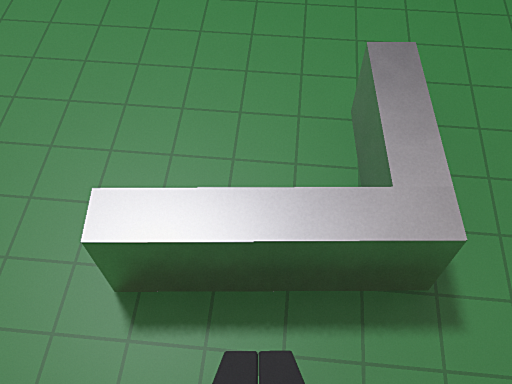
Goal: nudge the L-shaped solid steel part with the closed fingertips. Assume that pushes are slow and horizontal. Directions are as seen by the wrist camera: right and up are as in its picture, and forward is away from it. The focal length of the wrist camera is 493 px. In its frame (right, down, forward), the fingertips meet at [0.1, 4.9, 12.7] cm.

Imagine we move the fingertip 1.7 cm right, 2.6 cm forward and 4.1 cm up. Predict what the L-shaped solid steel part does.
It slides along with almost no turn.
